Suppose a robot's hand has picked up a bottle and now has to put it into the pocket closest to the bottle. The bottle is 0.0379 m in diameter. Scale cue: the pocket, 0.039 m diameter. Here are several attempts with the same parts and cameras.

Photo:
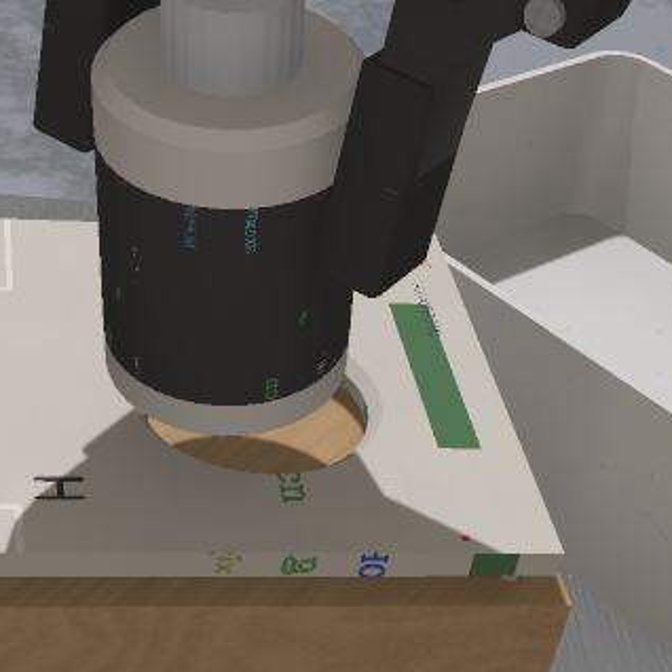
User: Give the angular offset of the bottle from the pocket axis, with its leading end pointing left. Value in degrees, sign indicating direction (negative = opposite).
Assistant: -5
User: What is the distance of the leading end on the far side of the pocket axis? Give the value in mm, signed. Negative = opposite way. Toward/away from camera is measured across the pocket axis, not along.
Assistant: -11.7
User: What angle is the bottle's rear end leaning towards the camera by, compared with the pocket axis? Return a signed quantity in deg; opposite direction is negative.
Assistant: 7
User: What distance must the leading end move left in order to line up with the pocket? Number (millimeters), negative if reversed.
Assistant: -5.6
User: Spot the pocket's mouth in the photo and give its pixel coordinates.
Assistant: x=256, y=393
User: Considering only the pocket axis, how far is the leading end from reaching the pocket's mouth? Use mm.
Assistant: 13.6 mm

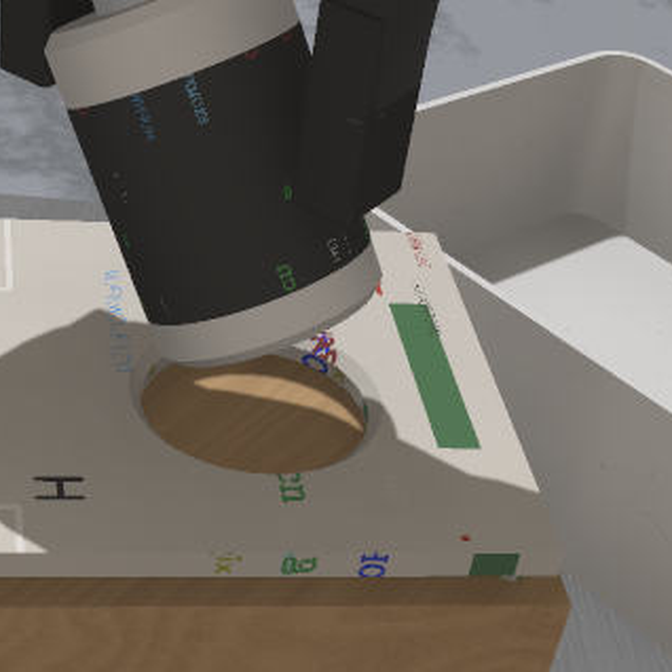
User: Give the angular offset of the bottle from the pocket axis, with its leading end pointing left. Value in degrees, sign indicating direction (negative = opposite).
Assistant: -27
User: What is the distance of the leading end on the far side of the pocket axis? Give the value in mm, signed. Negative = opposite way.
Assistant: -2.0
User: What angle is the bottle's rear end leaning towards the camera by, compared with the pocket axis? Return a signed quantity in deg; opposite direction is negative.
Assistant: -17
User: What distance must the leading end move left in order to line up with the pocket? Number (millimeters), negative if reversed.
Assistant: 1.1
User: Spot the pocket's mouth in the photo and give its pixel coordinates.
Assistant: x=256, y=393
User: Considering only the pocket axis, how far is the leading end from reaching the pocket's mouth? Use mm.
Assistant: 15.9 mm

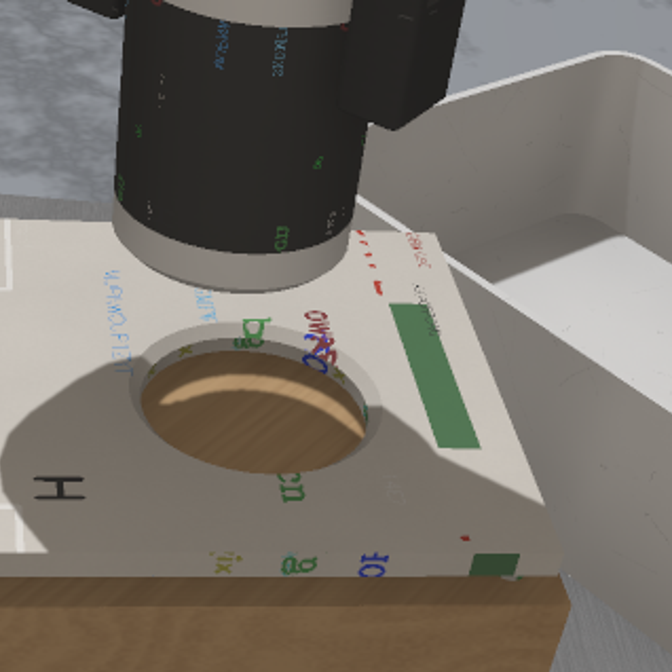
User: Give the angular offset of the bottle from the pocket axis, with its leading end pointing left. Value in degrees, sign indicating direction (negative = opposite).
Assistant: -1
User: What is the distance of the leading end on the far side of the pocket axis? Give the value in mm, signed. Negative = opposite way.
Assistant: 4.5
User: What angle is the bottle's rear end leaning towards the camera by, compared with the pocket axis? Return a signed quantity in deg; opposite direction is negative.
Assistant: -2
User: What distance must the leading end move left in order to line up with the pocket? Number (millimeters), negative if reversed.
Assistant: -7.8
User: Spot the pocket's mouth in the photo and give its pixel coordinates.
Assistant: x=256, y=393
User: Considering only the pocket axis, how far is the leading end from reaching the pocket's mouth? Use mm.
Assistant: 26.2 mm

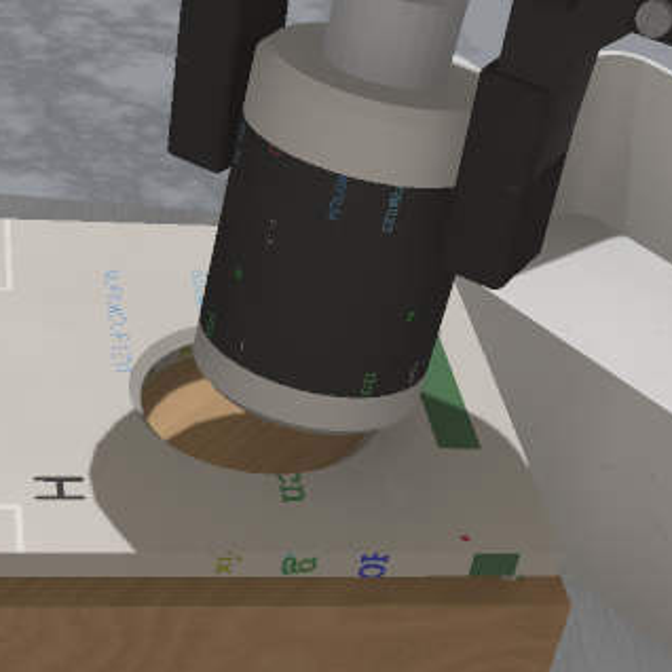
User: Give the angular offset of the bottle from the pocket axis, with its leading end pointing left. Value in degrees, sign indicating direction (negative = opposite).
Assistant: 4
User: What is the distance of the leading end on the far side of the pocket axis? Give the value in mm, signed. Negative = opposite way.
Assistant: -2.6
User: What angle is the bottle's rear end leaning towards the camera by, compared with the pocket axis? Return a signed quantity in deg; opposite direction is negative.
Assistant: -7
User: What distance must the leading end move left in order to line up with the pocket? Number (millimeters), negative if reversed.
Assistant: 7.4
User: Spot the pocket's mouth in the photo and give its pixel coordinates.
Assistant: x=256, y=393
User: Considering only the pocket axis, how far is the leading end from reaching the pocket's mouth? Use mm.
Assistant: 6.3 mm

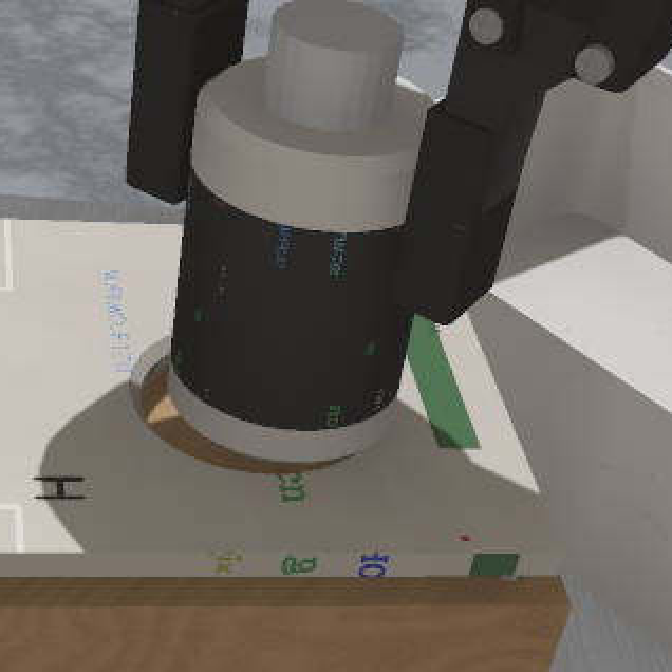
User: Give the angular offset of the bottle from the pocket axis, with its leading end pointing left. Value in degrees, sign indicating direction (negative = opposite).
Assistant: 0
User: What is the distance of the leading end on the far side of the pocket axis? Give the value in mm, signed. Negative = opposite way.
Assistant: -2.4
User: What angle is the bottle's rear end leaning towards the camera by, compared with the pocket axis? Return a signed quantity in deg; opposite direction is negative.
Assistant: -2
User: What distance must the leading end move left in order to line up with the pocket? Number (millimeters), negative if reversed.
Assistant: 4.1
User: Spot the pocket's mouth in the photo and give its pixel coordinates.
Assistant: x=256, y=393
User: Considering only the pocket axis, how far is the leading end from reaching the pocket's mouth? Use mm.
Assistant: 0.6 mm

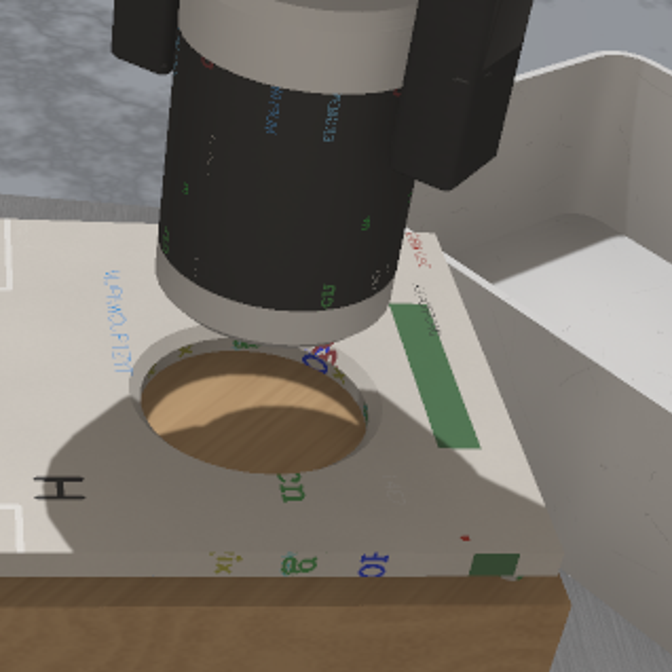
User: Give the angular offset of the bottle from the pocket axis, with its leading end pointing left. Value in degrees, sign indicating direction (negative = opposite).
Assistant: 0
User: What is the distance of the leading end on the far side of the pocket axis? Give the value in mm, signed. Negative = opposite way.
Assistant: 0.0
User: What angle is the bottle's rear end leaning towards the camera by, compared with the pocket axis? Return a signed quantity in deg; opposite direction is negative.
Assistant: 0
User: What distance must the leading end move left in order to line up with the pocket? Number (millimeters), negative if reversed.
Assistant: 0.0
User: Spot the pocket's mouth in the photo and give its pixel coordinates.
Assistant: x=256, y=393
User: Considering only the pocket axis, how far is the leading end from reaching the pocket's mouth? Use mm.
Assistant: 21.1 mm

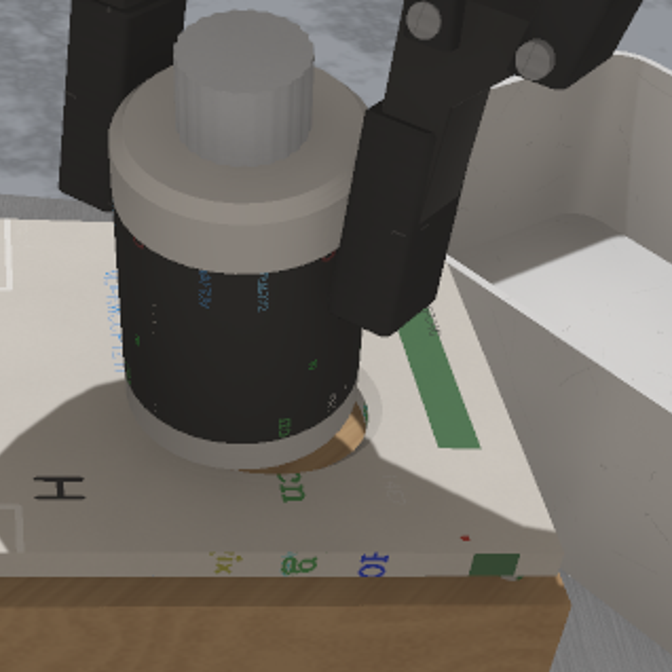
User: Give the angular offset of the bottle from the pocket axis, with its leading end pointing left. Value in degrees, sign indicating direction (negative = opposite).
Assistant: -5
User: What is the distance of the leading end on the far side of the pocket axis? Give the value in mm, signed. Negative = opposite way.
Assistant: -5.0
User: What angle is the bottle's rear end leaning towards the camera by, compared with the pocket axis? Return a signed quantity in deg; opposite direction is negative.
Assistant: 11
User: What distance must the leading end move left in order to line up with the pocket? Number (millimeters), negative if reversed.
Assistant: -2.5
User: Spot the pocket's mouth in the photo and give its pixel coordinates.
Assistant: x=256, y=393
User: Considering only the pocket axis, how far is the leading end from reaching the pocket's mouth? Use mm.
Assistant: 3.7 mm

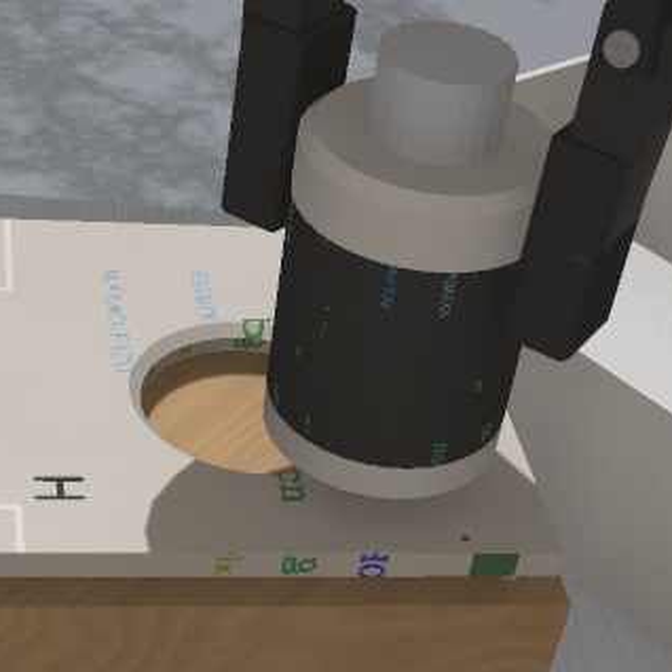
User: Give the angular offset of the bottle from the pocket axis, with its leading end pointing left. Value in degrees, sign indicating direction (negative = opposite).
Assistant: -1
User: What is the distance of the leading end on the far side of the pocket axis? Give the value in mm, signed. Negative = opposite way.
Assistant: -10.3
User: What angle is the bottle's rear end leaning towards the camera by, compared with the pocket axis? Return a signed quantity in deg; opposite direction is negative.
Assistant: 2
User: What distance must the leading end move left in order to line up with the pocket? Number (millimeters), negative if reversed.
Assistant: 20.9
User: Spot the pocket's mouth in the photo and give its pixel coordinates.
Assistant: x=256, y=393
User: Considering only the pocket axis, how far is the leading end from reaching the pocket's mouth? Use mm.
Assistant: 4.4 mm
